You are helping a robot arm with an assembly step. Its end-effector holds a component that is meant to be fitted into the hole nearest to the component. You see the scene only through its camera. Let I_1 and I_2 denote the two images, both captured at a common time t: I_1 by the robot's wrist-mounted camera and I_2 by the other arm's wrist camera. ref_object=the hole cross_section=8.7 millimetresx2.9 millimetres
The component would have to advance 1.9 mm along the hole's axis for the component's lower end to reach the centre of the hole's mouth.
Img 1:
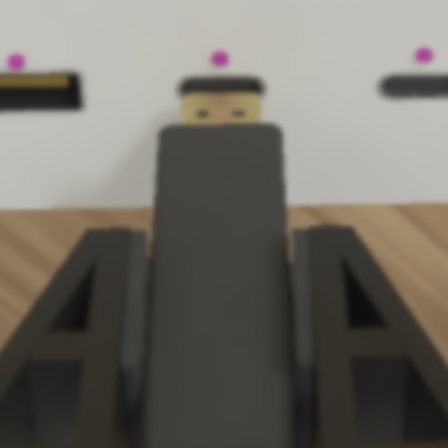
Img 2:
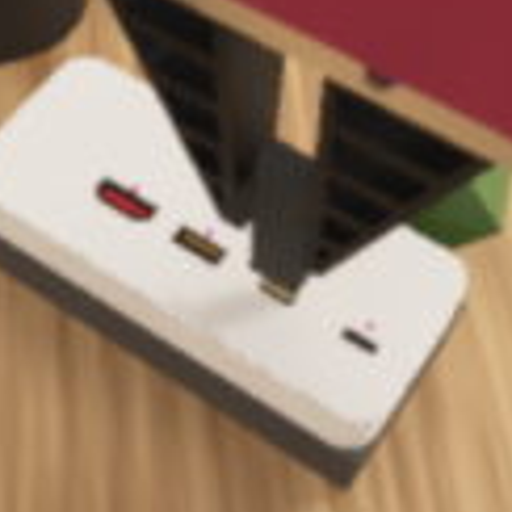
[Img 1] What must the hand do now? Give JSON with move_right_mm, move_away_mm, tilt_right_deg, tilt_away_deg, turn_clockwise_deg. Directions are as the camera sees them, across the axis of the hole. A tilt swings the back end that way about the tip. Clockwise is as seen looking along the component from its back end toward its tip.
{"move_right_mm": 0.0, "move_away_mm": 0.0, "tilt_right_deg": 0, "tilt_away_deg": 0, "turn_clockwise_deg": 0}

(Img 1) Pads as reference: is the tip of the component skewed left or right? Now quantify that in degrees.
0°
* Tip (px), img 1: [221, 101]
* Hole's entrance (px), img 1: [221, 89]
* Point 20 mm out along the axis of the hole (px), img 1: [219, 230]
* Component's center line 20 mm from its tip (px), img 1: [220, 245]
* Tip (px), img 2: [278, 288]
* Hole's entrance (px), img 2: [277, 292]
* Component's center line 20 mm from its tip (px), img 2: [284, 238]
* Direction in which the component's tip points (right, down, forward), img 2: [0.00, 0.43, 0.90]
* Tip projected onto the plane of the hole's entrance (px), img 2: [277, 292]
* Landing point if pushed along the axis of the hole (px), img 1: [221, 89]
